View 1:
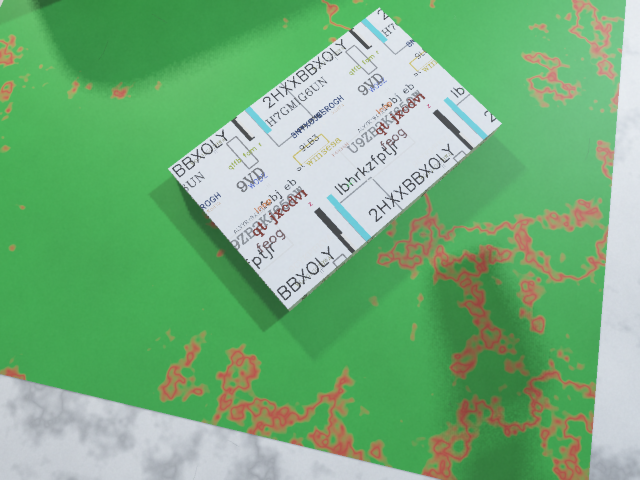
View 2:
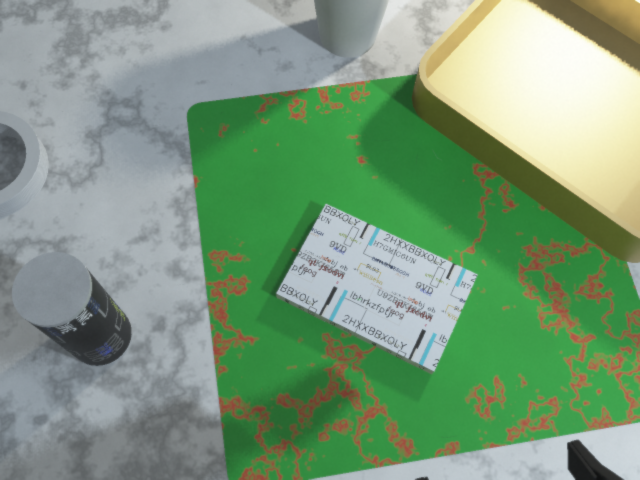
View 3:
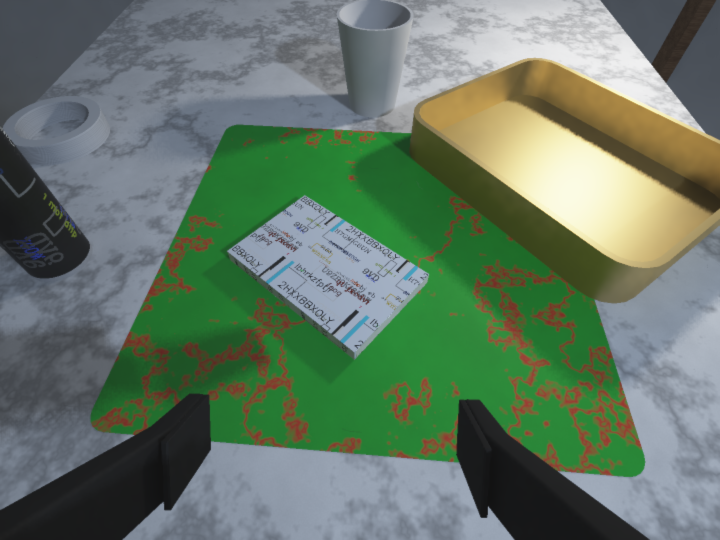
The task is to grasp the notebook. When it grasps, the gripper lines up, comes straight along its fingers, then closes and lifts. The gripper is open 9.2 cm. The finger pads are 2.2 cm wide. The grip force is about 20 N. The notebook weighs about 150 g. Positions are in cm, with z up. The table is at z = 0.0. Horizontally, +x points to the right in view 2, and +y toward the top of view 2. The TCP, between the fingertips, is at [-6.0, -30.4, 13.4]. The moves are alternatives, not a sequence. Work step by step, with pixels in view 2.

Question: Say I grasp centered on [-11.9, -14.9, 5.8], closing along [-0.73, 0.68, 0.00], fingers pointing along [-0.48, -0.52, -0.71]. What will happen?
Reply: Open fingertips: [343, 241] and [429, 315]
Their height above the table: 5.8 cm
Way in: clear.
Between the pads: nothing. They close 5.3 cm short of it.
Answer: The fingers miss it, and close on air.

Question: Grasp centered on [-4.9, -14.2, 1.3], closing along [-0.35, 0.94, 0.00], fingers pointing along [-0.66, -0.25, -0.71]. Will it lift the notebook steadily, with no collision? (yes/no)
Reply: Open fingertips: [438, 241] and [482, 336]
Their height above the table: 1.3 cm
Way in: clear.
The fingers overlap it by 1.1 cm from their tips.
They meet a corner or a slope.
That's too steep for friction to hold.
Answer: no
